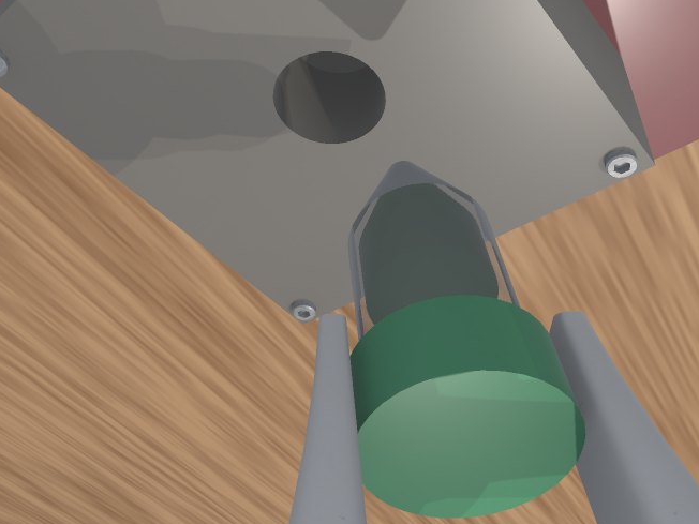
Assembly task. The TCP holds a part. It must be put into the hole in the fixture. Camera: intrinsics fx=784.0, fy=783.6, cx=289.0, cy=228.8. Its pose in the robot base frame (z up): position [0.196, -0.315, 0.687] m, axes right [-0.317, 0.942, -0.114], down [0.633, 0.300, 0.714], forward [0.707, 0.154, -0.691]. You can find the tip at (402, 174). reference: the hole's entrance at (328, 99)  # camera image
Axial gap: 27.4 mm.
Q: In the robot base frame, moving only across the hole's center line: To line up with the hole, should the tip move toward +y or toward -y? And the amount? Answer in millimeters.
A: 14 mm -y
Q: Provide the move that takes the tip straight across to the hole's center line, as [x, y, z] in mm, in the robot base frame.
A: [9.2, -13.9, 0.0]
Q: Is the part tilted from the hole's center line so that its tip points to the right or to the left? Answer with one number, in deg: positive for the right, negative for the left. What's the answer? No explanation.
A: -7
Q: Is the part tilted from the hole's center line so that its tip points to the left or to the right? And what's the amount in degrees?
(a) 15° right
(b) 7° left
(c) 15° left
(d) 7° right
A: b
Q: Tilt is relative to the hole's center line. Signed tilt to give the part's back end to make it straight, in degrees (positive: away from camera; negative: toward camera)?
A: +10°
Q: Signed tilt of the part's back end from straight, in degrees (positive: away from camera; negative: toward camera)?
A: -10°
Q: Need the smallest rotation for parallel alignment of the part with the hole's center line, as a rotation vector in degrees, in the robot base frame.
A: [4, 11, 0]
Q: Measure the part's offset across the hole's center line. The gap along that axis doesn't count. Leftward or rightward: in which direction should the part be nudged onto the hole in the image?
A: Leftward
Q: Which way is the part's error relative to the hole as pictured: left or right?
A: Right
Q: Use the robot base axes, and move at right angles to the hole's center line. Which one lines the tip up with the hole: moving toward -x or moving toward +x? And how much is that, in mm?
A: 9 mm +x
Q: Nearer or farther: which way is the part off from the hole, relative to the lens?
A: Nearer
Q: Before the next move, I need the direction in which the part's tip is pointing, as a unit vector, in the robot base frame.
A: [0.20, -0.06, -0.98]
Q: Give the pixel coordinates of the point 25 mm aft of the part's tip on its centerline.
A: (421, 255)
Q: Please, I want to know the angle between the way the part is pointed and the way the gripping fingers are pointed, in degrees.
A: 0
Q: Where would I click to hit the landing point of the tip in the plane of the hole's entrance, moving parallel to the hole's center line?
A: (404, 88)
